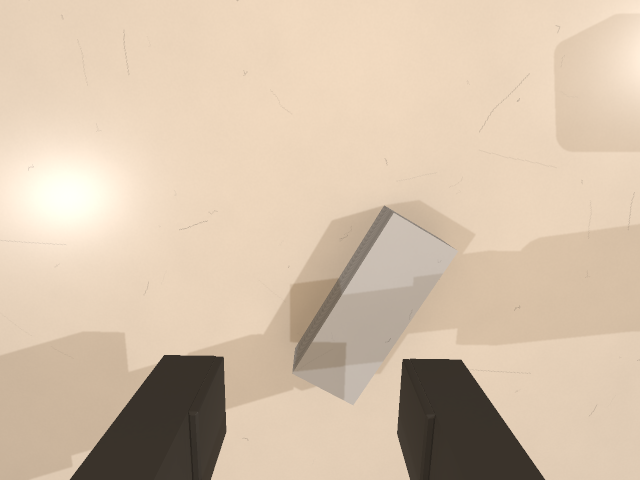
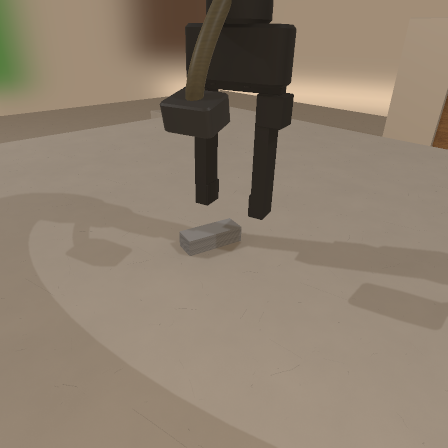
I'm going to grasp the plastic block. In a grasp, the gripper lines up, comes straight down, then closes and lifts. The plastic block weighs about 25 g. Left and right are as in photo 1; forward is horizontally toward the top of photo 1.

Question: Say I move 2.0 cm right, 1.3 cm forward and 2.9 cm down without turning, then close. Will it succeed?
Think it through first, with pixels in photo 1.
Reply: Open fingertips: (303, 306) and (442, 308)
Their height above the table: 1.5 cm
Way in: clear.
The fingers overlap it by 0.3 cm from their tips.
Width at the pads: 4.0 cm
Once gripped, the pads press on it head-on.
Weight: about 25 g
Center of mass: (368, 304), 0.1 cm horizontally from the middle of where it's gripped
The pads can hold that.
Answer: Yes.

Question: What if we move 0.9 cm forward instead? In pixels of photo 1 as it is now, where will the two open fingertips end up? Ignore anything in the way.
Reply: (223, 365) and (400, 368)

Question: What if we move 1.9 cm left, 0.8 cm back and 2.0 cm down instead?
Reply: (183, 380) and (328, 382)
